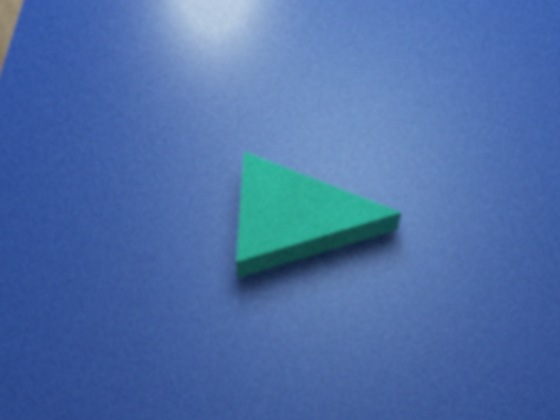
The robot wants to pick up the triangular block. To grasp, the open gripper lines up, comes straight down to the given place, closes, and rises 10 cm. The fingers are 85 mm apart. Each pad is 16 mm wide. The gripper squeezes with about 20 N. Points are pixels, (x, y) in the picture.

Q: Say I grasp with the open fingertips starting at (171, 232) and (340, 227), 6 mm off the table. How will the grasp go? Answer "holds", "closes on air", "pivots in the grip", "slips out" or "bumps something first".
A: bumps something first
